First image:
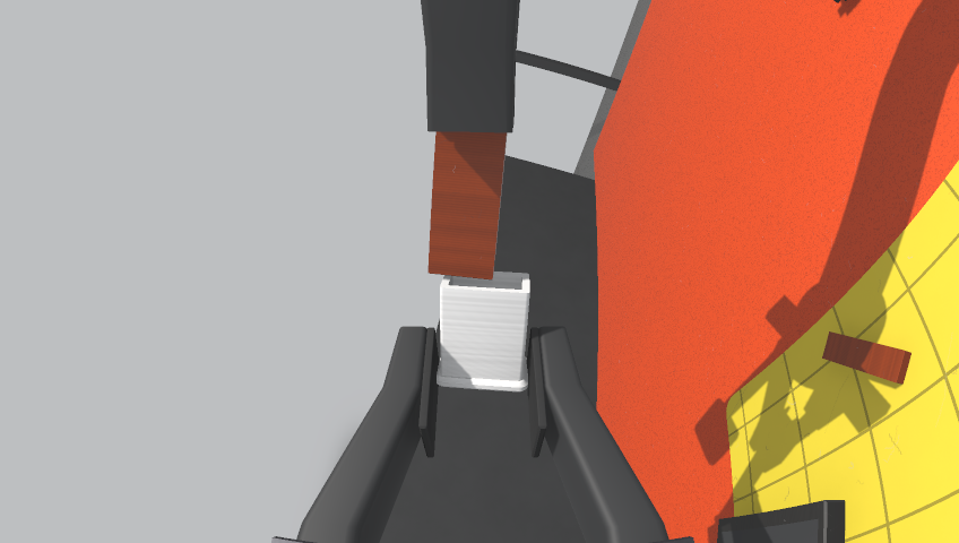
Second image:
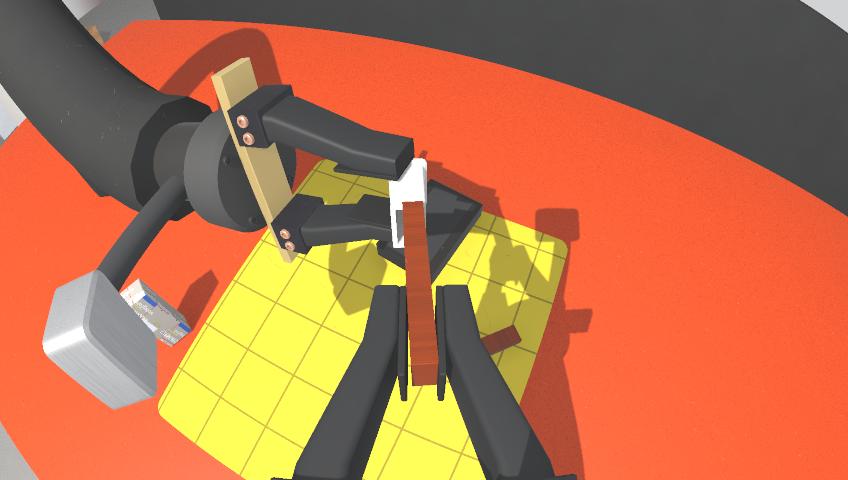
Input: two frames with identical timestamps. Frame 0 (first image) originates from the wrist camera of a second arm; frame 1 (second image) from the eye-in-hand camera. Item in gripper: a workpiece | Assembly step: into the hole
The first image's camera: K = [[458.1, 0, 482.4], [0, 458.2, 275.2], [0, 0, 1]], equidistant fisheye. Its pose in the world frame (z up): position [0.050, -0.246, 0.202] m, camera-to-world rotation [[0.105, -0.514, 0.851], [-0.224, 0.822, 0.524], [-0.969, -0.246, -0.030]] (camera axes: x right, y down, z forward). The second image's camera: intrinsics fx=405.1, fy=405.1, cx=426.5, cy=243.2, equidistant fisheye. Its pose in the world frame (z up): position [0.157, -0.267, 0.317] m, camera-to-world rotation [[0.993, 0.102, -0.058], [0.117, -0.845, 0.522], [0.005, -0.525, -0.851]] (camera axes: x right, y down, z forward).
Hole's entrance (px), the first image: [486, 280]
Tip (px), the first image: [461, 271]
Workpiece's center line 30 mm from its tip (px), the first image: [471, 145]
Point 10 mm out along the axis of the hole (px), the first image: [487, 239]
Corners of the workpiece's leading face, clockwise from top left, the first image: [433, 264], [494, 270], [492, 280], [427, 273]
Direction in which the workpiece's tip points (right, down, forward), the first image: [-0.08, 0.93, 0.35]
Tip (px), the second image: [412, 217]
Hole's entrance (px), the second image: [408, 227]
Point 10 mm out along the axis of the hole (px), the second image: [409, 248]
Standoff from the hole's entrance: 1.1 mm
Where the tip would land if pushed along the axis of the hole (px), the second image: [412, 214]
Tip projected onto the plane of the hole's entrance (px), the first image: [461, 276]

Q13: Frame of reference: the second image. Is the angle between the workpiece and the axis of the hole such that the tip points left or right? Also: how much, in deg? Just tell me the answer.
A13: Left, 1.5°

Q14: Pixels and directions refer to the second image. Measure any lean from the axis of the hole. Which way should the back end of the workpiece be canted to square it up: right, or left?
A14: It should be canted left.

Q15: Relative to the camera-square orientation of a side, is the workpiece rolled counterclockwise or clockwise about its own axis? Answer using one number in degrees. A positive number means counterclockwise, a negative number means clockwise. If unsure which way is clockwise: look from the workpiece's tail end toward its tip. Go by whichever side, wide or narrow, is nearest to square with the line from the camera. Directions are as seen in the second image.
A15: -1.9

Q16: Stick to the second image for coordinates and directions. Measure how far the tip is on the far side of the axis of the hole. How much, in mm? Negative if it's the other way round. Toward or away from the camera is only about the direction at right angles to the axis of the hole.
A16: -6.0

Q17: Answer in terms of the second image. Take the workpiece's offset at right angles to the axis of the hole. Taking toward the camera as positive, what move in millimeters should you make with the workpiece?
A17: -6.0 mm

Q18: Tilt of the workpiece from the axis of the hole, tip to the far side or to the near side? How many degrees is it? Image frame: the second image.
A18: Near side, 2.8°

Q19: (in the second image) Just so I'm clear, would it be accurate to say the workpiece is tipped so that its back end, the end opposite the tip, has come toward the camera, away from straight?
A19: No
